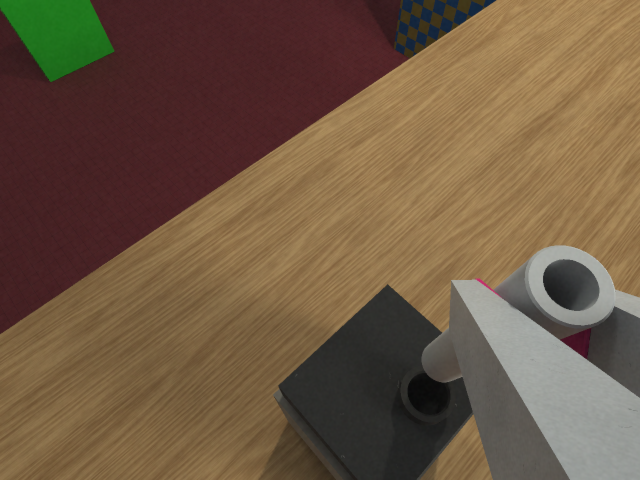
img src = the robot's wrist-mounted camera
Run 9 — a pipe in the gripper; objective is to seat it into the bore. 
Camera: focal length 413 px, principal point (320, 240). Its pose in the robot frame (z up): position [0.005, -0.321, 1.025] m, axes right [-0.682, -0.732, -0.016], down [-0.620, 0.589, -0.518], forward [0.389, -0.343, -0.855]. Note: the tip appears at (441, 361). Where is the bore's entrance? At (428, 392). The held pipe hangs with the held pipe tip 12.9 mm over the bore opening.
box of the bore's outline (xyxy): [407, 372, 448, 414]
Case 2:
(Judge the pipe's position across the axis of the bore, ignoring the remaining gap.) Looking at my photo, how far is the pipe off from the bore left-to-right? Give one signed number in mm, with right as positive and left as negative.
+6.6 mm
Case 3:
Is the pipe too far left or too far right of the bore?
right
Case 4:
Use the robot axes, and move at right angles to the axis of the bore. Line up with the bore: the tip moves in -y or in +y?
+y
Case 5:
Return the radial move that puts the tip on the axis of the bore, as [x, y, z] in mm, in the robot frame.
[-5.7, 14.2, 0.0]
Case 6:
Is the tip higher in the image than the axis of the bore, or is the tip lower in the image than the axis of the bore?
higher
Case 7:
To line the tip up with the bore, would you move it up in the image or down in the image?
down
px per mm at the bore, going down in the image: 1.9
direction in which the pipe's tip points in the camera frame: [0.03, 0.41, 0.91]
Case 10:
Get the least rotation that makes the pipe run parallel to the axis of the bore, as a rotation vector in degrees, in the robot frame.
[5, 5, 0]
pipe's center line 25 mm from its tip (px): (453, 354)
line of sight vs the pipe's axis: 16°
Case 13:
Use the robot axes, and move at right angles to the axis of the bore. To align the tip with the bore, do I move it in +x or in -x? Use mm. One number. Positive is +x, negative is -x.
-5.7
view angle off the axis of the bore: 17°
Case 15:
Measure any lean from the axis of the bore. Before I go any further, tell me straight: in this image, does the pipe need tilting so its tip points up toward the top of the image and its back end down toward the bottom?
No
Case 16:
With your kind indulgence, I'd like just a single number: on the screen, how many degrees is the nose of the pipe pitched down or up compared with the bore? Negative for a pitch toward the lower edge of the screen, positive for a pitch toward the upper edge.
+7°
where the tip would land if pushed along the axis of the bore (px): (436, 367)
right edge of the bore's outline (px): (448, 392)
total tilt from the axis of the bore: 7°
